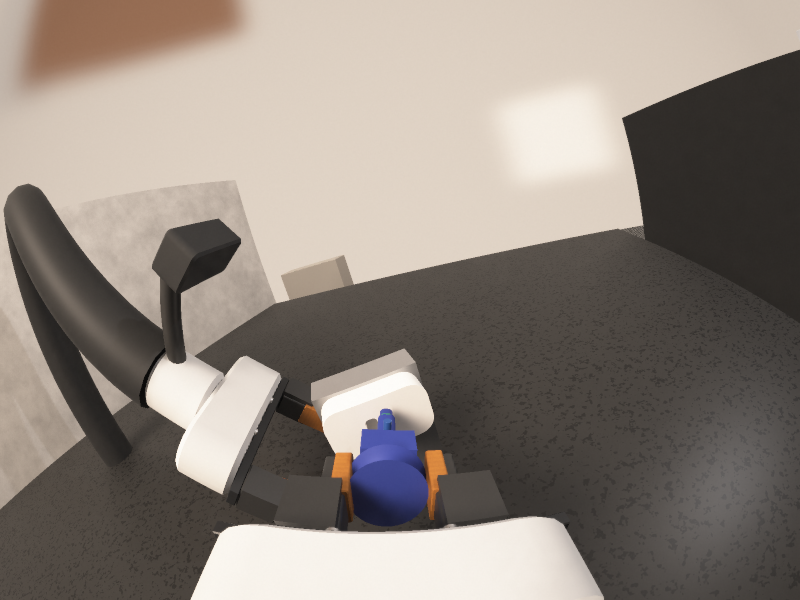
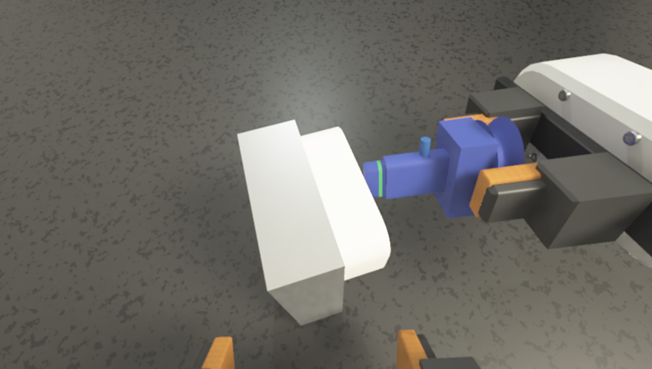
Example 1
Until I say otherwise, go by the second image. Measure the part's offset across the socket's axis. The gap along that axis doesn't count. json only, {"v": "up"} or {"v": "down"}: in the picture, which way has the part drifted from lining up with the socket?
{"v": "up"}

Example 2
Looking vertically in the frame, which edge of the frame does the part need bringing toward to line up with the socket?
The bottom edge

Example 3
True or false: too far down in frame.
False

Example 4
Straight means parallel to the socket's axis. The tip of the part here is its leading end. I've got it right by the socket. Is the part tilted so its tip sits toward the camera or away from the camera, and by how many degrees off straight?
Tip away from the camera, 8.5°

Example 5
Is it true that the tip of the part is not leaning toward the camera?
Yes

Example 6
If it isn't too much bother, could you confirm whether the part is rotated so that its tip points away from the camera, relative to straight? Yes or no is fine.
Yes

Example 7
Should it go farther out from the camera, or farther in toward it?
Farther out from the camera, 2.3 mm.

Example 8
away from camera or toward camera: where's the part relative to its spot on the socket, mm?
toward camera, 2.3 mm

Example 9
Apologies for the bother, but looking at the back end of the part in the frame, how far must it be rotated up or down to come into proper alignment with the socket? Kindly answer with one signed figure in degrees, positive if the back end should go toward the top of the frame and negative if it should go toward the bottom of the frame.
+8.9°
